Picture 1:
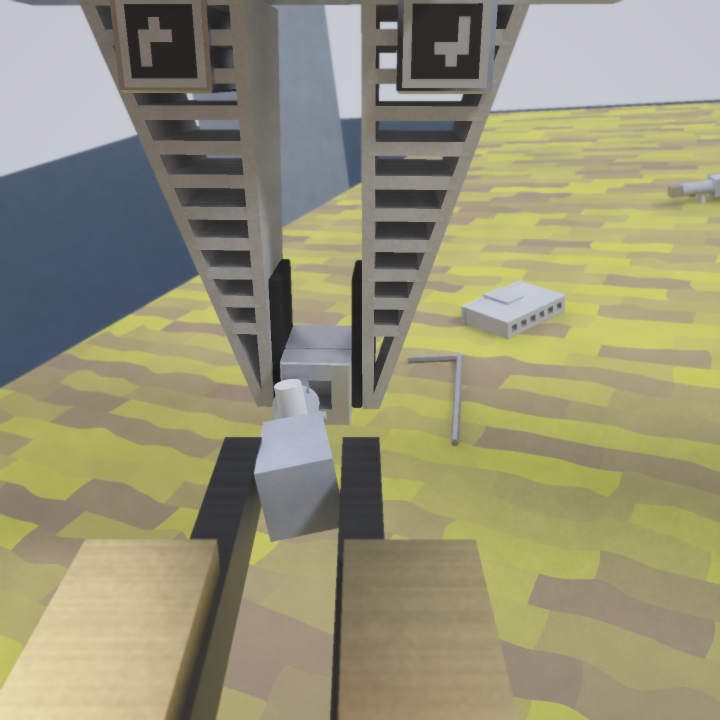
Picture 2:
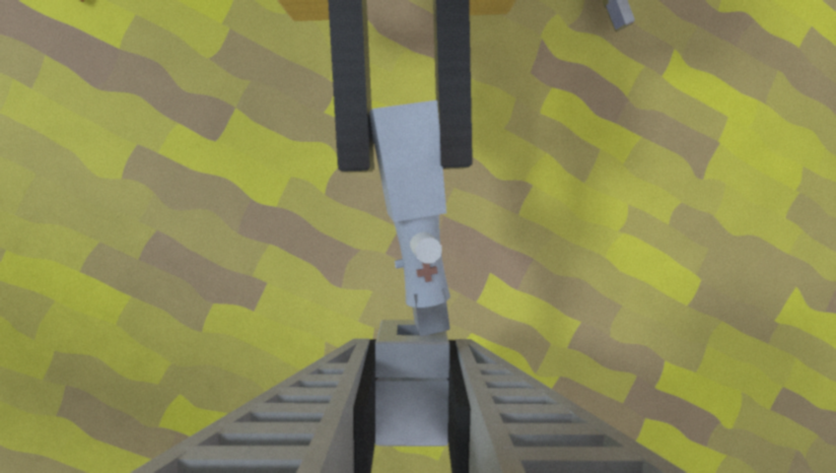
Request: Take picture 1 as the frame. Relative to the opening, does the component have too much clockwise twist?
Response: No.
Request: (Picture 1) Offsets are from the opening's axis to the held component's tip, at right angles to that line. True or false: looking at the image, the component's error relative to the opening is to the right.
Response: False
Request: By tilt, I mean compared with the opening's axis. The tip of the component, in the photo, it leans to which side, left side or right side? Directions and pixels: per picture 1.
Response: left
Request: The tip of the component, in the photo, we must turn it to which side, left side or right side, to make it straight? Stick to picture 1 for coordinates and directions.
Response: right
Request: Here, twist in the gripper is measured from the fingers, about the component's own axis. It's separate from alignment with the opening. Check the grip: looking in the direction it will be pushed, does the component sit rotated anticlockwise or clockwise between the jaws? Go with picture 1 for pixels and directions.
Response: It sits rotated anticlockwise between the jaws.
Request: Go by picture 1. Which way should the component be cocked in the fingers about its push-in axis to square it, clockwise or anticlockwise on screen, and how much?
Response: clockwise, 9.7°
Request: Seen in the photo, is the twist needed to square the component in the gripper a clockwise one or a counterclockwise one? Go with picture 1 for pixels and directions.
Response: It's a clockwise twist.
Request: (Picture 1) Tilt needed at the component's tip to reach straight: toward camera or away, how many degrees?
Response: Toward, 8.0°
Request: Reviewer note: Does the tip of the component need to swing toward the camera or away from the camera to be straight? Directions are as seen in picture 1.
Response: The tip needs to swing 8.0° toward the camera.
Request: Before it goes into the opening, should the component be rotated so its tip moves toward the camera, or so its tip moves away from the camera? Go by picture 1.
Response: It should be rotated so its tip moves toward the camera.
